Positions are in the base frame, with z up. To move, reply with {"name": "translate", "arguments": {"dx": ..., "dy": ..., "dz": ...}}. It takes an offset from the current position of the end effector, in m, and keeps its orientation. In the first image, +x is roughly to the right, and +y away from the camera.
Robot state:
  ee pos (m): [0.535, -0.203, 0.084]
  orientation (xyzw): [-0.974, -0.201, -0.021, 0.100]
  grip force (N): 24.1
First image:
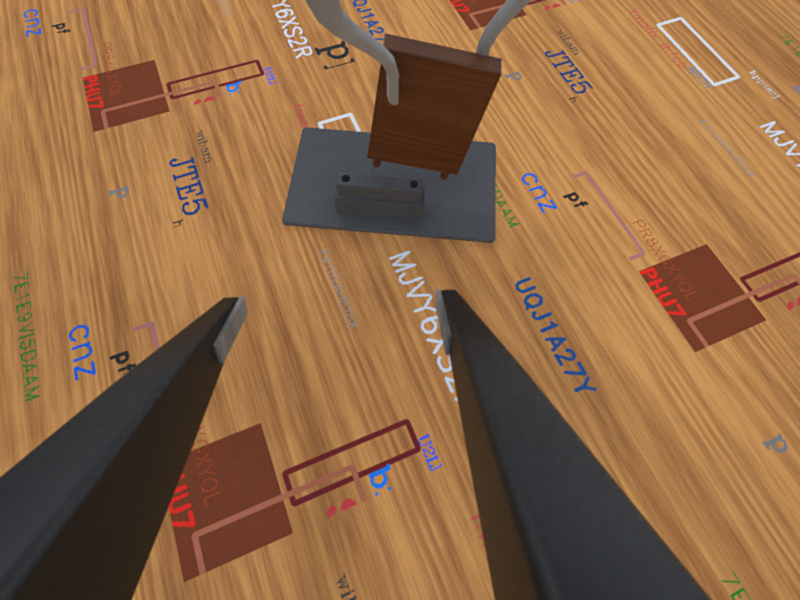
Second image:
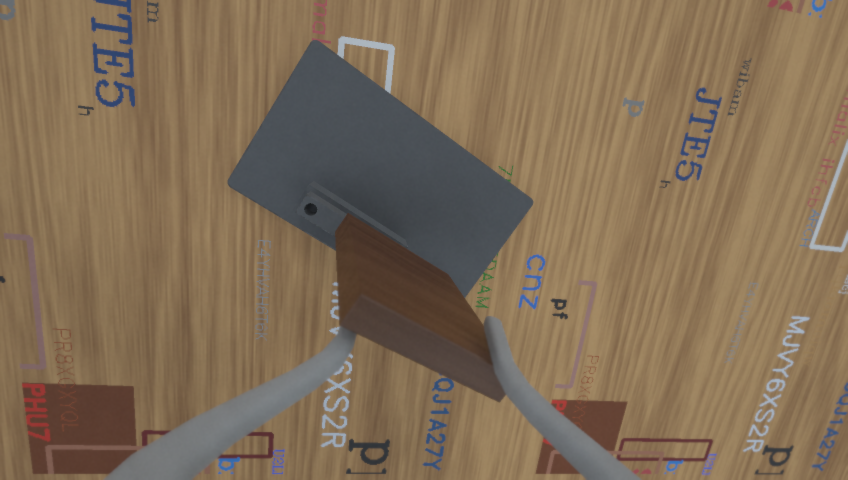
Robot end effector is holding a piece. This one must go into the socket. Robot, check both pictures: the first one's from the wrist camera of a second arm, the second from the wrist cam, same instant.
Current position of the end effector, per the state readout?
[0.535, -0.203, 0.084]
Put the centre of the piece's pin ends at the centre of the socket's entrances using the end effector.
{"name": "translate", "arguments": {"dx": -0.016, "dy": -0.005, "dz": -0.004}}
